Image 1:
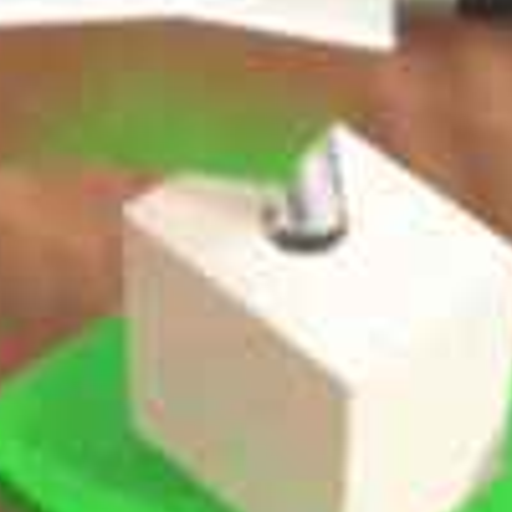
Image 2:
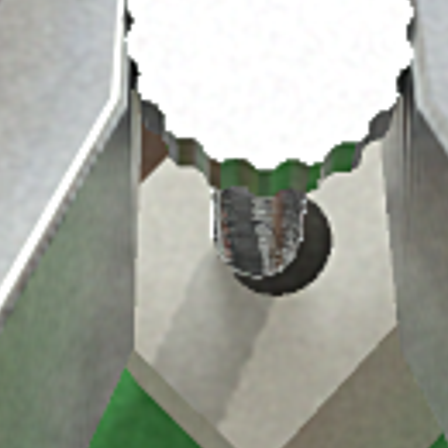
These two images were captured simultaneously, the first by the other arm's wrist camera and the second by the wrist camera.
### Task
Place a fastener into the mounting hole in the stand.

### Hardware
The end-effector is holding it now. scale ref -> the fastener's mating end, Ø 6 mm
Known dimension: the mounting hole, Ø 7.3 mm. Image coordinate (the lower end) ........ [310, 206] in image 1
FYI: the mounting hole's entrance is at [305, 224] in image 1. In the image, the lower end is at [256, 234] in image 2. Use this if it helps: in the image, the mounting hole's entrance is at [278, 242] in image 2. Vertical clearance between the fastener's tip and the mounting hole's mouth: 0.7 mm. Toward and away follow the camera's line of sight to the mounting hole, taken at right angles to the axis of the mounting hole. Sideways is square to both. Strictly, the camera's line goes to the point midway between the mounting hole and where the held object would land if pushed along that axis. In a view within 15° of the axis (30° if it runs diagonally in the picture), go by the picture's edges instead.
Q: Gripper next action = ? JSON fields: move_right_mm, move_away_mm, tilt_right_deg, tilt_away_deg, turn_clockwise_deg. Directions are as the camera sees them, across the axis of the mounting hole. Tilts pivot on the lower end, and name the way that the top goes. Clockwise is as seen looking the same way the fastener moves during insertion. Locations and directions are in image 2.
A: {"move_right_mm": 1.1, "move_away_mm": -0.9, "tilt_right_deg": -7, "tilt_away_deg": 10, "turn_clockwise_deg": 0}
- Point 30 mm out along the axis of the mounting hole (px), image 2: [189, 55]
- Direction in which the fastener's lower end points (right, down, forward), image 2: [0.01, 0.44, 0.90]
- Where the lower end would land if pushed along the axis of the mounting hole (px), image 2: [258, 238]
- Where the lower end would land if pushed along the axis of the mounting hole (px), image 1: [310, 213]
